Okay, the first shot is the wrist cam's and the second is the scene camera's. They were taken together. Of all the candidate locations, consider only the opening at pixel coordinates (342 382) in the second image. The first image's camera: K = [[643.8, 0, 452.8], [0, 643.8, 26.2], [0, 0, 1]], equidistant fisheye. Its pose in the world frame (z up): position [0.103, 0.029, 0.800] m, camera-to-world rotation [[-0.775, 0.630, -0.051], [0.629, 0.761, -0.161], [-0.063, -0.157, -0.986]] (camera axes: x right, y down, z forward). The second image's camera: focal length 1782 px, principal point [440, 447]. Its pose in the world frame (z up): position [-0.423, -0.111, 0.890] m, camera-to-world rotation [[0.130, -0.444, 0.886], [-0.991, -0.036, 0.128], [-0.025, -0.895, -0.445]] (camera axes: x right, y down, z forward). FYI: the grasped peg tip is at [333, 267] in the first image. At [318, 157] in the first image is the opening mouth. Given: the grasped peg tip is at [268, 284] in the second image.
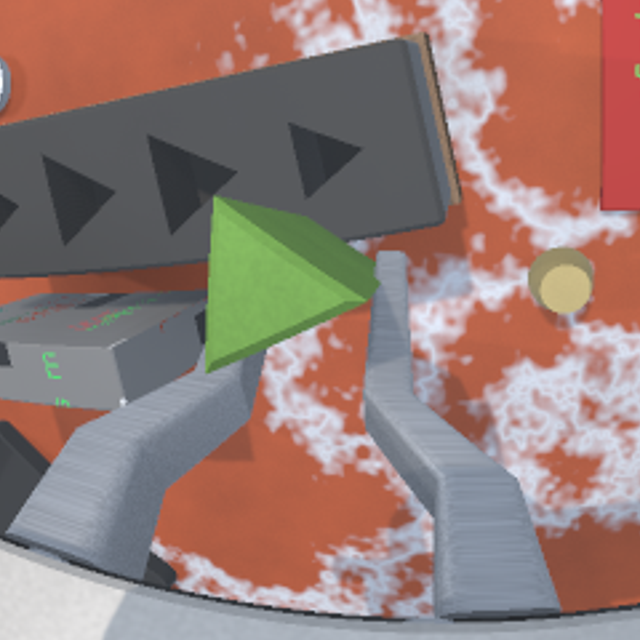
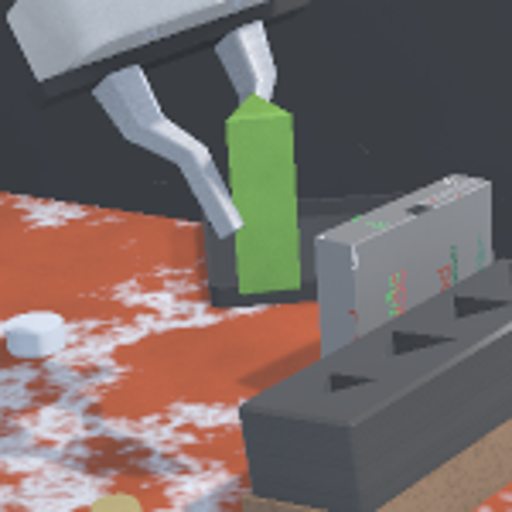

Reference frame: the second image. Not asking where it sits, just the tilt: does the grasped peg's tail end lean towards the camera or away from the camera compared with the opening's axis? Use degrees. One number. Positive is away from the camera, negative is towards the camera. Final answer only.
-16.3

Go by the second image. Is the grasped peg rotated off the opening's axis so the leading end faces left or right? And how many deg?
4.8° left

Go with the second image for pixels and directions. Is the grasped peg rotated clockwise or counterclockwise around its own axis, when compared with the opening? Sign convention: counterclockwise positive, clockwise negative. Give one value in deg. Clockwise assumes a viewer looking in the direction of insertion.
-14.2

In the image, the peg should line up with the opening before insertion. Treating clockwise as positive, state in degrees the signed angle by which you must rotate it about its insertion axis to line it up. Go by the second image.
-14.2°

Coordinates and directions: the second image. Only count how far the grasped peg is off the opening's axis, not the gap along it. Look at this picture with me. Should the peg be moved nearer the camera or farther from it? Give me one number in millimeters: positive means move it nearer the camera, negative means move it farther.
+7.7 mm

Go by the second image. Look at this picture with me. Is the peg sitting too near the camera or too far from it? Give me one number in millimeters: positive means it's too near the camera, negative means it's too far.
-7.7 mm
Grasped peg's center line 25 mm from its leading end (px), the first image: [315, 273]
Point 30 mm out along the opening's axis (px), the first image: [286, 176]
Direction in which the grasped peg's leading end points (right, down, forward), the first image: [-0.06, 0.32, 0.95]
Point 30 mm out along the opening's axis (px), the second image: [330, 302]
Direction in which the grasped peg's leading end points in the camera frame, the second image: [0.00, 0.78, 0.62]
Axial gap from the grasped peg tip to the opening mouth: 37.6 mm
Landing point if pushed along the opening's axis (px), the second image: [284, 383]
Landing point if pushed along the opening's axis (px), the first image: [363, 224]

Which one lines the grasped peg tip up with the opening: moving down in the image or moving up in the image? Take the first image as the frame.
Up

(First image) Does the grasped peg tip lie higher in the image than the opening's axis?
No
